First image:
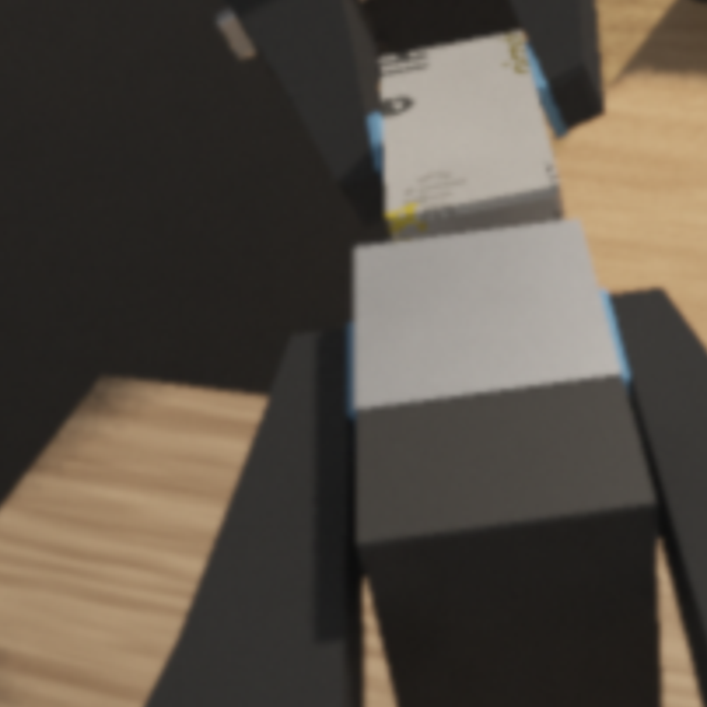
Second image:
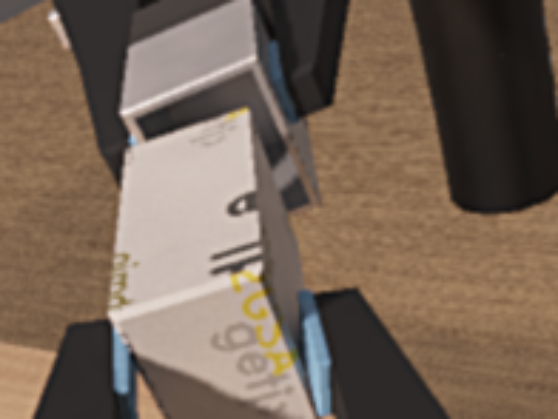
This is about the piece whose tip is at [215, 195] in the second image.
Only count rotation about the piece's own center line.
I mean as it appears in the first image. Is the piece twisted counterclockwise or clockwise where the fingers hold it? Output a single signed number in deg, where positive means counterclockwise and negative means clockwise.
-14.1

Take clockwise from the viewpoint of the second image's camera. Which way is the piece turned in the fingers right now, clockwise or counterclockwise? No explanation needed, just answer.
counterclockwise

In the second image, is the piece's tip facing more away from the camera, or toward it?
away

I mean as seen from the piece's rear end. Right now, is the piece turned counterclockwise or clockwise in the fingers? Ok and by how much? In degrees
counterclockwise, 14.1°
